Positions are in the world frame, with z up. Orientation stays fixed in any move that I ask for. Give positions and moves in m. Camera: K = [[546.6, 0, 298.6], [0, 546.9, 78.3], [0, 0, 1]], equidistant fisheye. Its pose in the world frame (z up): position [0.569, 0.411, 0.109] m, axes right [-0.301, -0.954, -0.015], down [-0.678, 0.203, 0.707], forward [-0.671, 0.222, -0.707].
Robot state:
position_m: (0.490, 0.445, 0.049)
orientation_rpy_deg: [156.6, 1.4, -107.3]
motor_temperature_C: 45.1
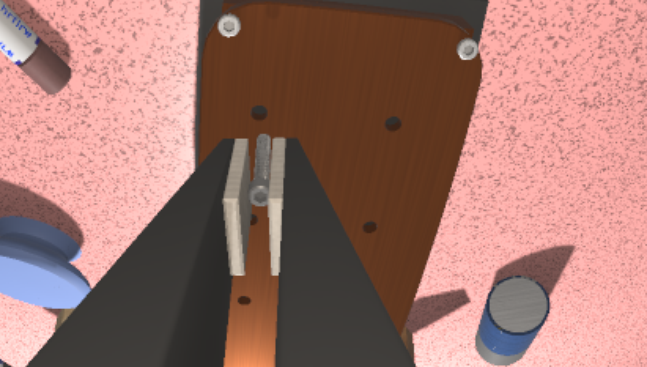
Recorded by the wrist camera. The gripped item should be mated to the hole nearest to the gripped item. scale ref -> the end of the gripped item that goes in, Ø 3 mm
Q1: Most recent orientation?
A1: [156.6, 1.4, -107.3]

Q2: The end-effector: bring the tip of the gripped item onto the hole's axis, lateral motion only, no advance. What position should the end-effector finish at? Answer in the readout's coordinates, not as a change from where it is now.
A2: (0.493, 0.445, 0.048)
